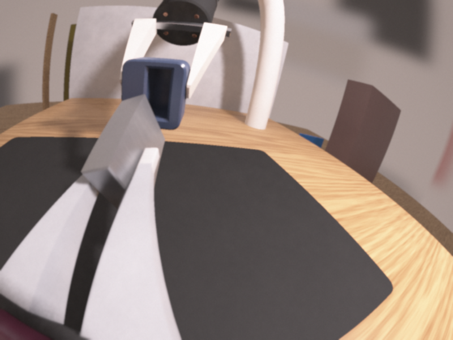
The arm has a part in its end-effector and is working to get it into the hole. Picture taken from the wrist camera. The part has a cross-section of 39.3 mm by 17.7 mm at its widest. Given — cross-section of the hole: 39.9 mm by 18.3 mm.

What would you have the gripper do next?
Swing the part's back end 14° up in the image, pivoting on its tip. Turn it 21° clockwise, as seen from its back end. Move the part 6 mm right and 13 mm up in the image. Then guide it straight in.

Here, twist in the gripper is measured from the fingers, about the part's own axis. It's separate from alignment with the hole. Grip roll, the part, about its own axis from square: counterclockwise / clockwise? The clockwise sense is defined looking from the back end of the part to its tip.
Counterclockwise

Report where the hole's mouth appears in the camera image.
(157, 94)

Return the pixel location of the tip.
(144, 120)

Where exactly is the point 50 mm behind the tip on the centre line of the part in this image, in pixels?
(122, 176)

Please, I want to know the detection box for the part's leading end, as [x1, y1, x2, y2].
[123, 94, 163, 141]

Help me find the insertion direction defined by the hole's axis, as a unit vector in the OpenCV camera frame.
[-0.04, -0.59, 0.81]

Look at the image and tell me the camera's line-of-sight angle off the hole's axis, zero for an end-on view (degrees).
20°

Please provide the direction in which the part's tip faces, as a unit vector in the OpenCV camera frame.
[-0.03, -0.77, 0.64]

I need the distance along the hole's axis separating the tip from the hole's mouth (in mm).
20 mm

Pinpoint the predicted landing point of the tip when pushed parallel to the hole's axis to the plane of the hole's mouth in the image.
(152, 111)
